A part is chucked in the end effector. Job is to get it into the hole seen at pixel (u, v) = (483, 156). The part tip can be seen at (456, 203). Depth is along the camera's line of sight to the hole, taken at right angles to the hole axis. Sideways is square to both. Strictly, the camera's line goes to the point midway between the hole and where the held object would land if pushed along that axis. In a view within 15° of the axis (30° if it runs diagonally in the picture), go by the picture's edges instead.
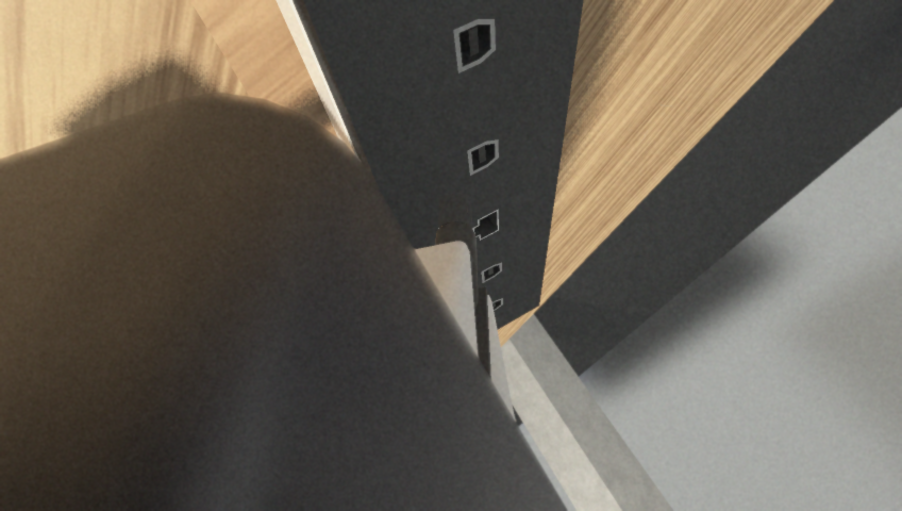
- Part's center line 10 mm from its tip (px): (456, 230)
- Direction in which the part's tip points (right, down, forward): [0.01, -0.77, 0.64]
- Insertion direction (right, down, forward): [-0.48, -0.73, 0.49]
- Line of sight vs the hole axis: 53°
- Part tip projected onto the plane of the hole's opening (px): (438, 178)
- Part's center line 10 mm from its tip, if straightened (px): (474, 229)
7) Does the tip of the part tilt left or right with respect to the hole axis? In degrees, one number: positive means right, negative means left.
23
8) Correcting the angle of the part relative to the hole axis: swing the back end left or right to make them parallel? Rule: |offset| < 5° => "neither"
Right
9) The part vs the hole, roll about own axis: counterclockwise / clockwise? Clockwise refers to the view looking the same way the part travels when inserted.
Counterclockwise
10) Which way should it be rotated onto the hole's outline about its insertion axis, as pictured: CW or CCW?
CW
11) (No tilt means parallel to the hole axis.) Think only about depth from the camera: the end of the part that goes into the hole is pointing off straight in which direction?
Away from the camera
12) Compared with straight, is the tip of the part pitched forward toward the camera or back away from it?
The tip is pitched back away from the camera.
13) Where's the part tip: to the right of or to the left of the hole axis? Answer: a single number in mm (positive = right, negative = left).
-14.2
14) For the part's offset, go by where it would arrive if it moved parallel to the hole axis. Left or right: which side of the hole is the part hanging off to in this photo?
left
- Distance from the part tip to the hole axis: 15.1 mm
